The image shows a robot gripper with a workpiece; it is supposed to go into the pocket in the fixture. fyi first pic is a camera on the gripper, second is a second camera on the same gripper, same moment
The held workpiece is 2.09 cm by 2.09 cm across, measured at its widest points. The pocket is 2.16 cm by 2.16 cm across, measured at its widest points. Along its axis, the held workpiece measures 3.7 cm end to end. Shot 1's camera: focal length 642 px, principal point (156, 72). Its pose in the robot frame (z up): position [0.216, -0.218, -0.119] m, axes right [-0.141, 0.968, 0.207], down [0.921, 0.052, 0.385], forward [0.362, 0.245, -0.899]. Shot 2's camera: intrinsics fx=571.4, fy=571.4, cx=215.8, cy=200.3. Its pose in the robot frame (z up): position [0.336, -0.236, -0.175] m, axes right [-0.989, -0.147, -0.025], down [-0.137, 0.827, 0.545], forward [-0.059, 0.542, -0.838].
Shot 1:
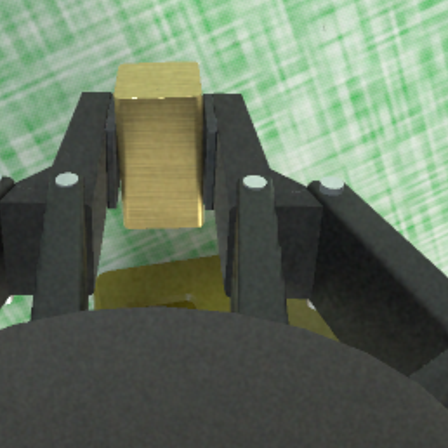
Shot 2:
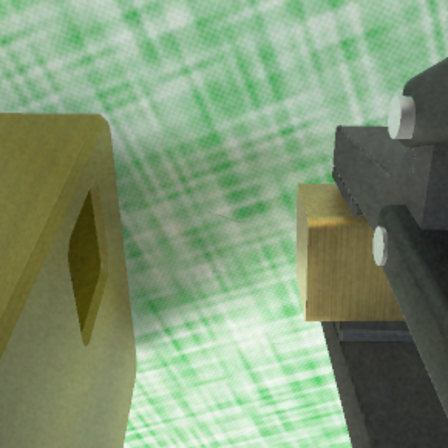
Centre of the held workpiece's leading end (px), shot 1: (163, 204)
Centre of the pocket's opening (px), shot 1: (166, 327)
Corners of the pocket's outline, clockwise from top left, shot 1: (123, 306), (192, 295), (212, 350), (135, 363)
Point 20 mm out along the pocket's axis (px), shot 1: (166, 272)
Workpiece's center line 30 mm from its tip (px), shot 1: (159, 105)
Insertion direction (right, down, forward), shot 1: [0.01, 0.92, 0.39]
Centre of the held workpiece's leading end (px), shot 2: (301, 249)
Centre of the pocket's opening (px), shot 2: (91, 260)
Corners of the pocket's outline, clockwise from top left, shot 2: (96, 180), (108, 268), (86, 344), (68, 250)
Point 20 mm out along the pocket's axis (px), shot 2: (198, 261)
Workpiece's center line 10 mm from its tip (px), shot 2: (353, 249)
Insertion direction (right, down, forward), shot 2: [-1.00, -0.01, 0.02]
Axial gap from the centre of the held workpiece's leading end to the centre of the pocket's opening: 39.5 mm
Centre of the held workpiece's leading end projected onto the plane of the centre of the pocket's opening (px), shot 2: (96, 246)
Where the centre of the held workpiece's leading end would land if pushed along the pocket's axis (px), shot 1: (163, 316)
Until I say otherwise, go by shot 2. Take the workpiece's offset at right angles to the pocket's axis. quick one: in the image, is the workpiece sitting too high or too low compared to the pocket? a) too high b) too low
a
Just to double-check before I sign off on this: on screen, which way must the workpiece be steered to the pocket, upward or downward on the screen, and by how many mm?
Downward, 2.6 mm
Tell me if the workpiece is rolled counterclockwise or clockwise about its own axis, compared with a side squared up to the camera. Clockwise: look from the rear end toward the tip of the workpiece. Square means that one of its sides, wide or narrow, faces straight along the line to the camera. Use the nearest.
Counterclockwise
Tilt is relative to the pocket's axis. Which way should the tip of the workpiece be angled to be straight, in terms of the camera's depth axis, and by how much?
Toward the camera, 2°
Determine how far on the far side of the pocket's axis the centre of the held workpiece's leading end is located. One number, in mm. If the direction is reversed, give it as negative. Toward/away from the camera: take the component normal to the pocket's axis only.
3.8
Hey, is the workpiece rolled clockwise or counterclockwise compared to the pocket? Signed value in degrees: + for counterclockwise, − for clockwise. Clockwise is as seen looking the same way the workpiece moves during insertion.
-13
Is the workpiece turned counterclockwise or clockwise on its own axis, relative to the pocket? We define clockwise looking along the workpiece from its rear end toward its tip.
Clockwise
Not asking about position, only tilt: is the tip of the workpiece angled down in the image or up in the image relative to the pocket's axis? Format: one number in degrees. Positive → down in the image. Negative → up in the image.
1
